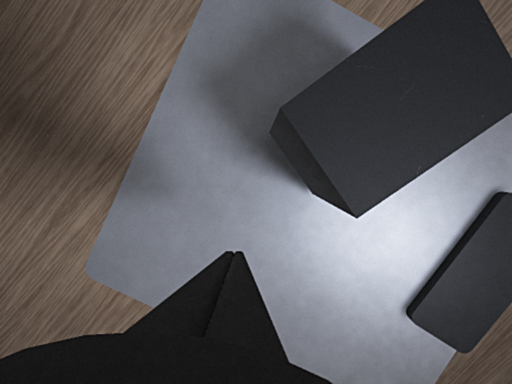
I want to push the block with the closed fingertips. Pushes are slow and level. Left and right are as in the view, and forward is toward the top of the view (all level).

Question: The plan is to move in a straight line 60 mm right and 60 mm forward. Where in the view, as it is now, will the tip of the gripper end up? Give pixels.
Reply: (351, 145)

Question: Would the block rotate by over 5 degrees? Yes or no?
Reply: No

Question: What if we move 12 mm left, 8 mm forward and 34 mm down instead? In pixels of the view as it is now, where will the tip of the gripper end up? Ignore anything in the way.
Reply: (220, 228)

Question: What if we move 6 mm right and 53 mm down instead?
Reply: (249, 232)

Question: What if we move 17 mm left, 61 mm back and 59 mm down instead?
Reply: (220, 304)

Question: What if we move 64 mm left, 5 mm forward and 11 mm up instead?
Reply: (98, 259)

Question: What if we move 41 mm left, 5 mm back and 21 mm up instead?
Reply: (137, 290)

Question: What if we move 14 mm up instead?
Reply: (231, 273)

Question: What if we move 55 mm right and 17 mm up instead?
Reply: (351, 276)
